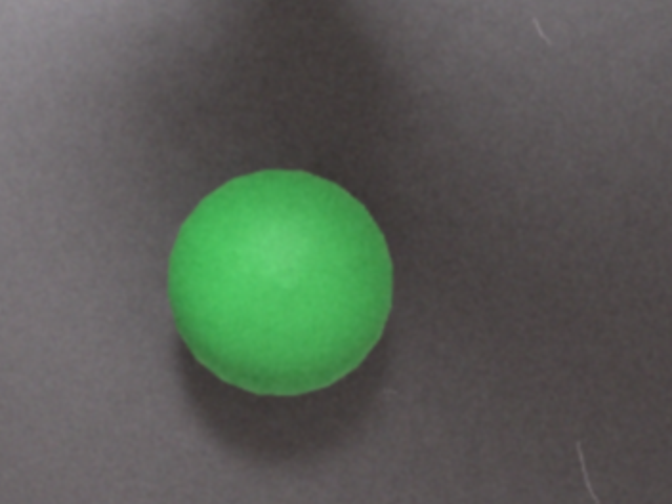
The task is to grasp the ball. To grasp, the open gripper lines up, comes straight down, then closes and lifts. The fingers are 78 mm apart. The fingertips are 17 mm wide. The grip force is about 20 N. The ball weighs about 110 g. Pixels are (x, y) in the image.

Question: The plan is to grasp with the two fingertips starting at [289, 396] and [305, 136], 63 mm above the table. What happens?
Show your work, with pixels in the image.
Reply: Way in: clear.
The fingers overlap it by 9 mm from their tips.
They meet a corner or a slope.
That's too steep for friction to hold.
Answer: It slips out of the fingers as they lift.
